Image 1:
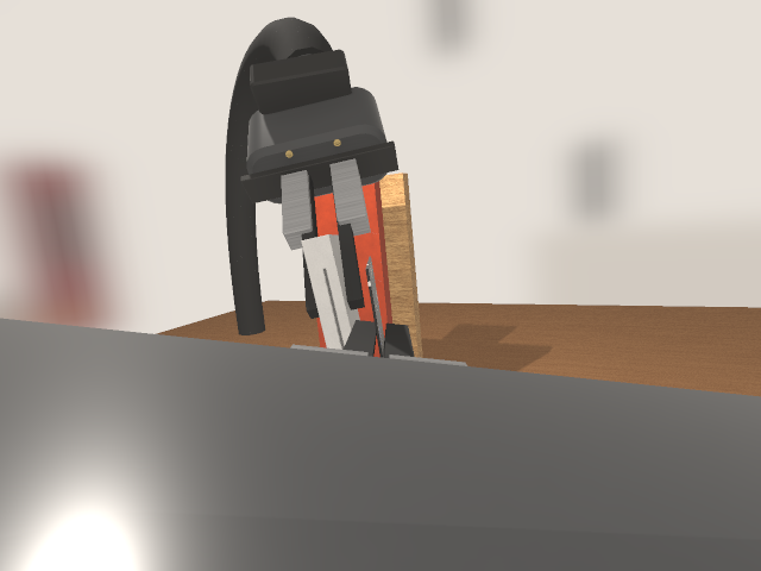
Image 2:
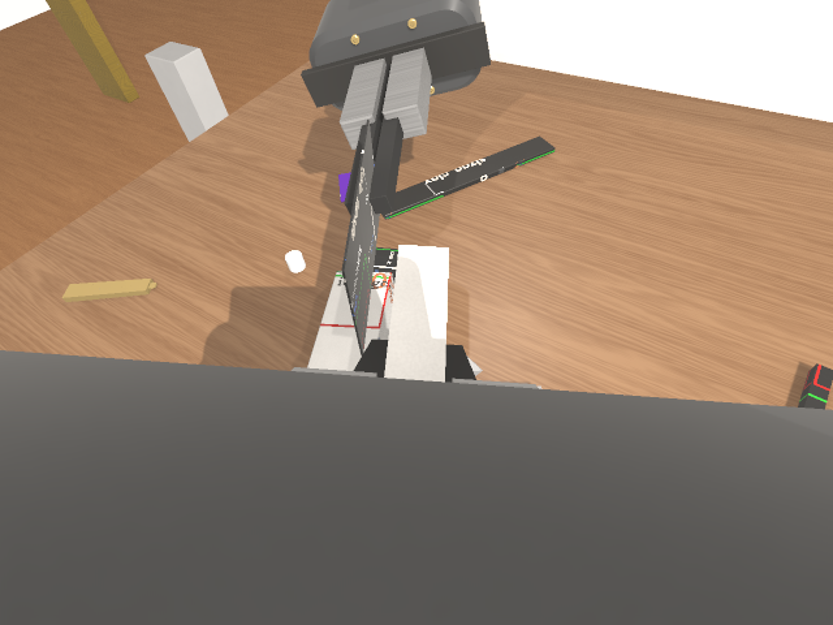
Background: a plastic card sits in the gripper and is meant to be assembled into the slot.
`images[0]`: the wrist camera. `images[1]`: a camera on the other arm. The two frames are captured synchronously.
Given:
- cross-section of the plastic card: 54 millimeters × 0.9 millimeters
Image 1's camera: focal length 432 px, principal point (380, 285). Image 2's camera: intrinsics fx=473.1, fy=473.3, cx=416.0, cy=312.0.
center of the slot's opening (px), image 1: (336, 319)
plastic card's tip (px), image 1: (378, 307)
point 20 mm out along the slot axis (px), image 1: (331, 327)
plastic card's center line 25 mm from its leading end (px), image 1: (378, 316)
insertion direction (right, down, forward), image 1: [0.01, -0.11, 0.99]
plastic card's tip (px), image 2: (353, 319)
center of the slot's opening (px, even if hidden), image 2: (415, 326)
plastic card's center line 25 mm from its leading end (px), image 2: (360, 268)
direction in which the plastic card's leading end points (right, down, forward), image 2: [-0.04, 0.81, -0.58]
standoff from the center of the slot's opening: 0.5 mm
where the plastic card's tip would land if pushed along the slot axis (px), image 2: (353, 320)
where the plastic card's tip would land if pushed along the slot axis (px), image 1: (378, 307)
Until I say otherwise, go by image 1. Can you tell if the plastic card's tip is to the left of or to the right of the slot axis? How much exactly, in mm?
22.1 mm right
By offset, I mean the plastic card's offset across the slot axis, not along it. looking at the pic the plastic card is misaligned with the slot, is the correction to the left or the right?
to the left
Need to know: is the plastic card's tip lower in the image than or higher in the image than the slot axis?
higher
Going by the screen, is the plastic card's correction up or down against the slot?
The correction is down on the screen.
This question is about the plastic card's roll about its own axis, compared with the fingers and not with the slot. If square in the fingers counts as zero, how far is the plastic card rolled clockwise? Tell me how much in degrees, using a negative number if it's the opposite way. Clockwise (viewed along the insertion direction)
-14.9
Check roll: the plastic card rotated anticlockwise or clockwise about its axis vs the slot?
clockwise
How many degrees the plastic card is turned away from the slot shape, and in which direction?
3.4° clockwise
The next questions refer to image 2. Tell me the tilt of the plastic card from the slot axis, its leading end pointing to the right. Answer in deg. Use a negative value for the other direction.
1.4
